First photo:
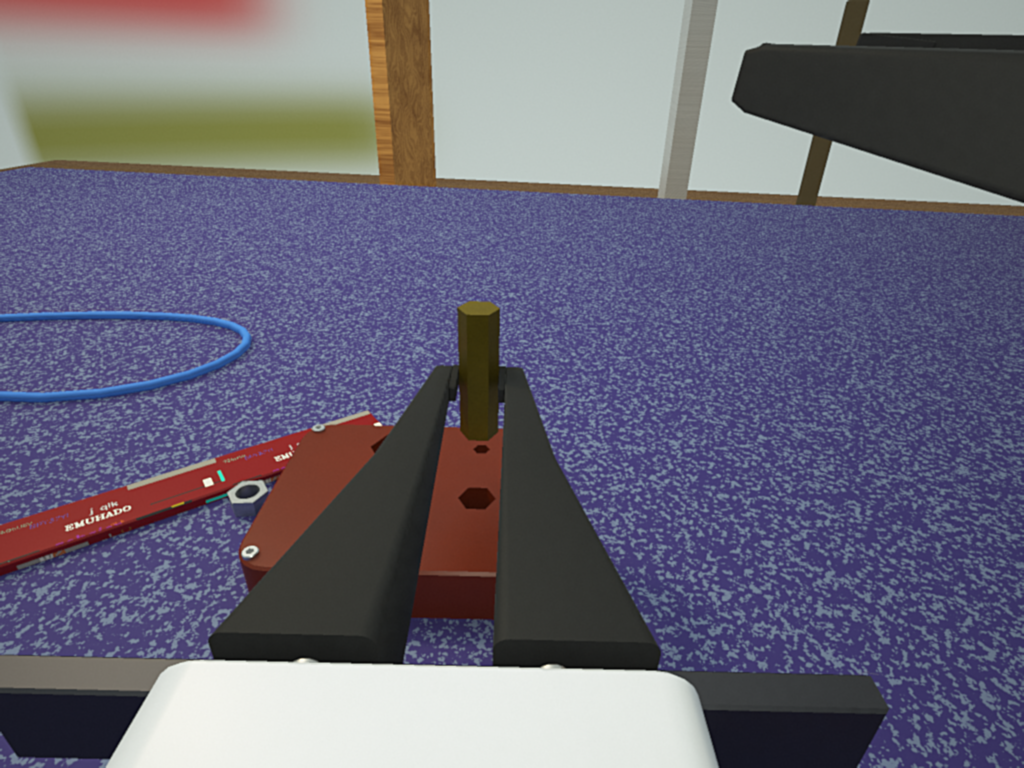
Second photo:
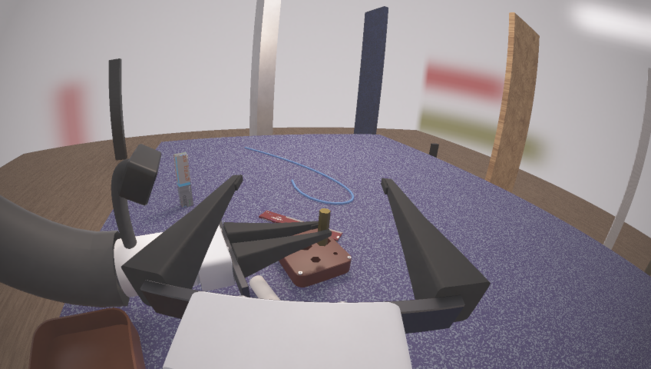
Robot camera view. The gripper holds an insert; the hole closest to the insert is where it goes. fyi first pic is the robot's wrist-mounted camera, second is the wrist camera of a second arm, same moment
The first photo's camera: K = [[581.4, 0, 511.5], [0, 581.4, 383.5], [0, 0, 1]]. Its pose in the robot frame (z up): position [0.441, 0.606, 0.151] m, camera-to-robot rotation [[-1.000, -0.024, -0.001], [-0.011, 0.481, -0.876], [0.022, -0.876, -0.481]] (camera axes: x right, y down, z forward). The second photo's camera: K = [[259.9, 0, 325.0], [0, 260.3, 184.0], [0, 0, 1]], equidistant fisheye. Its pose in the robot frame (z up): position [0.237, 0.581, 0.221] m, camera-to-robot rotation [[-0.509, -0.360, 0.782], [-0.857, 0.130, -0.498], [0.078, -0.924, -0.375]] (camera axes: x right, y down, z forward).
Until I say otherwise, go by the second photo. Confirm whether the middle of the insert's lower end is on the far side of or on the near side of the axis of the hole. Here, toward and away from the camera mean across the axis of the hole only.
Far side

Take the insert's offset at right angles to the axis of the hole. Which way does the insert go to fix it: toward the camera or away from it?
Toward the camera, 3 mm.

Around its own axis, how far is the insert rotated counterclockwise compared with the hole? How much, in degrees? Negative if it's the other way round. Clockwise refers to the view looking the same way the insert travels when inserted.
0

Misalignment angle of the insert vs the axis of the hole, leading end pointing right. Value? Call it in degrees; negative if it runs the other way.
0

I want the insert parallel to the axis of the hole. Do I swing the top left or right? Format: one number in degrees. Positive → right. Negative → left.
0
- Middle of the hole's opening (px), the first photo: x=476, y=498
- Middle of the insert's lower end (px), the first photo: x=479, y=431
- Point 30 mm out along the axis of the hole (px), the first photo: x=476, y=424
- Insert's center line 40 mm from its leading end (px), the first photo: x=478, y=320
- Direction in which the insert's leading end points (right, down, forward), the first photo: [-0.02, 0.88, 0.48]
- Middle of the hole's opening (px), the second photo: x=315, y=259
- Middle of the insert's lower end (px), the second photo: x=322, y=243
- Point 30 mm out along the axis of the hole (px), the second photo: x=317, y=239
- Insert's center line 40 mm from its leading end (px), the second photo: x=324, y=214
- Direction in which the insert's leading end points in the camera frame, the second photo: [-0.08, 0.92, 0.37]
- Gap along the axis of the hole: 23 mm
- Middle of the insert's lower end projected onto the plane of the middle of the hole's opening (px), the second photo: x=320, y=258
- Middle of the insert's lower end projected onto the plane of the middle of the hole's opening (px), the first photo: x=479, y=485
